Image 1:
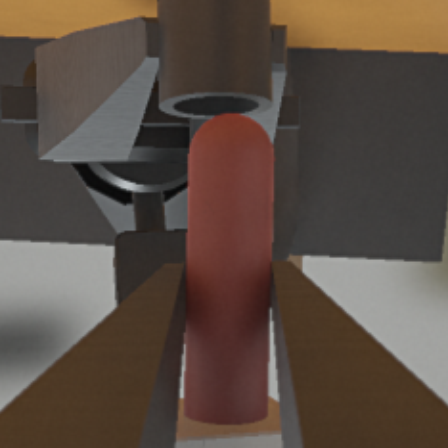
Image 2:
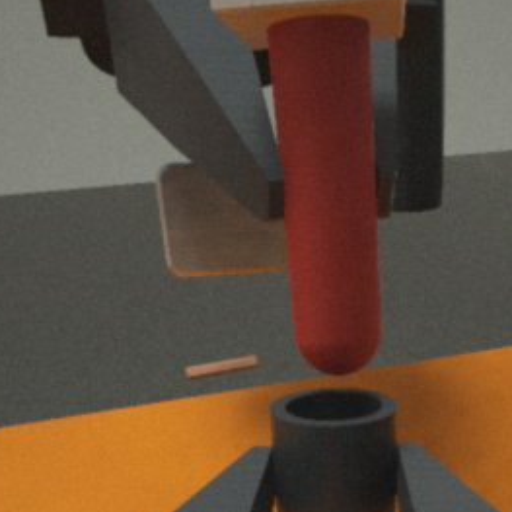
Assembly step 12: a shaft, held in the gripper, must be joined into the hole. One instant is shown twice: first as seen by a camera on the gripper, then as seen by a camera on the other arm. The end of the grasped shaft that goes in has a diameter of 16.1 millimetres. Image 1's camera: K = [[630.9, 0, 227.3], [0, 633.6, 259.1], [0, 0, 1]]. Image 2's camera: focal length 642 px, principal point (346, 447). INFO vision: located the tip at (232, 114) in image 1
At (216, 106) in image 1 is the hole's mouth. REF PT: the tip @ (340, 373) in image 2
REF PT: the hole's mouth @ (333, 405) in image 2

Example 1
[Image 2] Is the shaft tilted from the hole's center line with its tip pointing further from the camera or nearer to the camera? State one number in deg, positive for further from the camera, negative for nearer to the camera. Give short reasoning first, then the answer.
Tip at (340, 373)
50 mm back along its center line: (321, 72)
If it were straight, that would be at (333, 73)
The difference has a component of 1.1 px nearer to the camera
At about 1.15 px/mm, that's 1.1 / 1.15 = 1.0 mm
Its back end leans asin(1.0 / 50) = 1° that way, so its tip points further from the camera
So: +1

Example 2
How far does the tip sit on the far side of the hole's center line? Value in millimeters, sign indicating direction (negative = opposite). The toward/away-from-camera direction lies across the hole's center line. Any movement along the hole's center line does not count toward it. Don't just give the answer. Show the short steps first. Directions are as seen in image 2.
Image 2: tip at (340, 373), hole at (333, 405)
Image 1: tip at (232, 114), hole at (216, 106)
Let g be the gap along the axis, d the offset away from image 2's camera, and s the offset to the right in image 2
s ≈ 1.4 mm
In image 2 it looks 6.0 mm out along the axis: 0.95 g + 0.3 d = 6.0
In image 1 it looks 1.5 mm out along the axis: 0.97 g - 0.22 d + 0.04 s = 1.5
Solving: g = 3.5 mm, d = 8.9 mm
So: +8.9

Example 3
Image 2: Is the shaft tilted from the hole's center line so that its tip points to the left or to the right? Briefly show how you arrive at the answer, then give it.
Tip at (340, 373)
50 mm back along its center line: (321, 72)
If it were straight, that would be at (333, 73)
The difference has a component of 12.5 px to the left
At about 6.19 px/mm, that's 12.5 / 6.19 = 2.0 mm
Its back end leans asin(2.0 / 50) = 2° that way, so its tip points to the right
So: Right

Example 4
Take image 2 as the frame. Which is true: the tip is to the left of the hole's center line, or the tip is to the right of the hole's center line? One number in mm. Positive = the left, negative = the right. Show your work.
Tip at (340, 373), hole at (333, 405)
Gap along the axis ≈ 3.5 mm
Pushed straight in, it lands at (340, 391)
Its miss has a component of 7.6 px to the right
Scale that way ≈ 5.38 px/mm
Offset = 7.6 / 5.38 = 1.4 mm
So: -1.4
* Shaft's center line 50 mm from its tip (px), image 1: (226, 380)
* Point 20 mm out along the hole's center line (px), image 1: (218, 206)
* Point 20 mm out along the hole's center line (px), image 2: (330, 291)
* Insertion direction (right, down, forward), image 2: [0.02, 0.93, 0.36]
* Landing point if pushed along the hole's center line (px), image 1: (232, 95)

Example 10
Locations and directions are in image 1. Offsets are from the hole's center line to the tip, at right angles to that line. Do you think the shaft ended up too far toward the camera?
Yes

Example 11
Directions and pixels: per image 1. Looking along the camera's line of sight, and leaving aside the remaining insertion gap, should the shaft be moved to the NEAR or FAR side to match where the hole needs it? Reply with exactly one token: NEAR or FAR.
FAR
